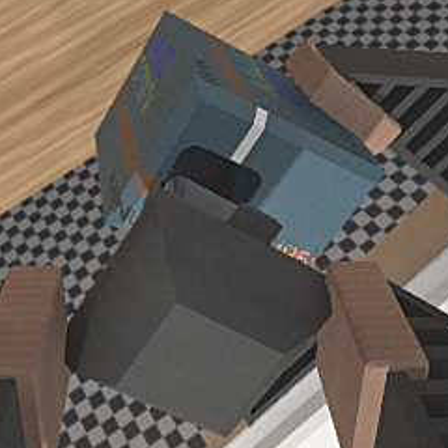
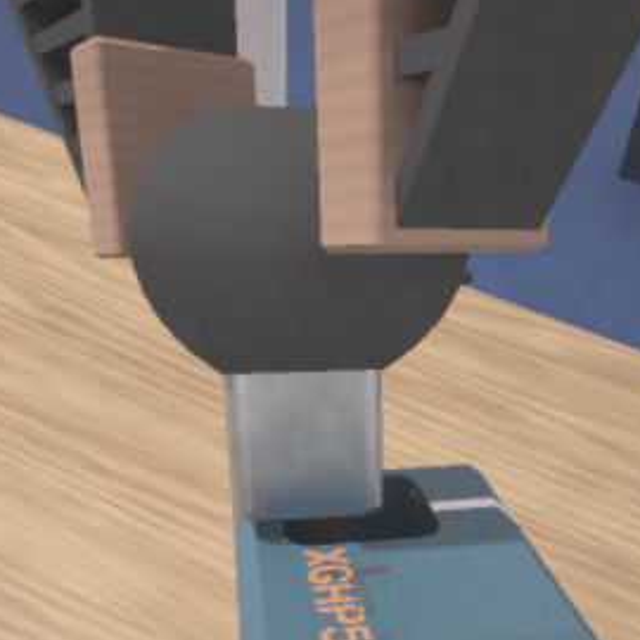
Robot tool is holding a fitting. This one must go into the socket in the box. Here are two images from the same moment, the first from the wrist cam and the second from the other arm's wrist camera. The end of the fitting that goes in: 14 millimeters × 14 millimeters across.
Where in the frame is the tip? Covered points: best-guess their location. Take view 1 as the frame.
(189, 224)

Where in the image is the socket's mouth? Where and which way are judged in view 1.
(204, 196)

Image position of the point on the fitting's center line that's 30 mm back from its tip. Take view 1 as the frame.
(197, 352)

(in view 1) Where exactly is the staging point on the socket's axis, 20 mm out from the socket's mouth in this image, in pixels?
(232, 278)

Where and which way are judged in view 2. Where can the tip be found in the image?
(305, 499)

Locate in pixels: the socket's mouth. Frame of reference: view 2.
(355, 507)

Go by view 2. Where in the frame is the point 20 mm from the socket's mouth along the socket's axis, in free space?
(352, 301)

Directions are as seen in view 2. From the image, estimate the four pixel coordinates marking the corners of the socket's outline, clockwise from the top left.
(276, 483), (412, 473), (444, 534), (287, 547)

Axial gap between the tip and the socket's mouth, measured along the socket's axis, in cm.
0.13 cm

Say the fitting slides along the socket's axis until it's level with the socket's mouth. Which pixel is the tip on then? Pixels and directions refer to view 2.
(305, 510)

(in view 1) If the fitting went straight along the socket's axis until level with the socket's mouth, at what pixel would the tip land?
(187, 219)

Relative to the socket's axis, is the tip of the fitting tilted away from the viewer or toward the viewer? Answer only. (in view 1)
away

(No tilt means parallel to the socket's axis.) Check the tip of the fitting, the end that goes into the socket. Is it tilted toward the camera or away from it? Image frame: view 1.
Away from it

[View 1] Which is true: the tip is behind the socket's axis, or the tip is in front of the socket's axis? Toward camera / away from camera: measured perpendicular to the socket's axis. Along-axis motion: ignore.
behind

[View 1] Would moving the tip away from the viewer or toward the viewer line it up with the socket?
toward

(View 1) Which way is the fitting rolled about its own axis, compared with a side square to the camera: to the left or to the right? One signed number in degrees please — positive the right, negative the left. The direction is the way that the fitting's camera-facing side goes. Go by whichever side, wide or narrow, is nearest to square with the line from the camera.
35

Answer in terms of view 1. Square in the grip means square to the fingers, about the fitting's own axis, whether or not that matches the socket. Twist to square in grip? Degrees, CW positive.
-31°

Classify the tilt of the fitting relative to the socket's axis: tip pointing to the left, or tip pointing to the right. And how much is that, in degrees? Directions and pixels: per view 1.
right, 6°

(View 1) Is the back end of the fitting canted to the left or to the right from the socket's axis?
left

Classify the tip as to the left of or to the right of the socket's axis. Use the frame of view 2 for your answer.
left

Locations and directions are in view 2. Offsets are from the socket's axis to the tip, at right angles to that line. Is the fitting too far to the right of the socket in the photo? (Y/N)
N
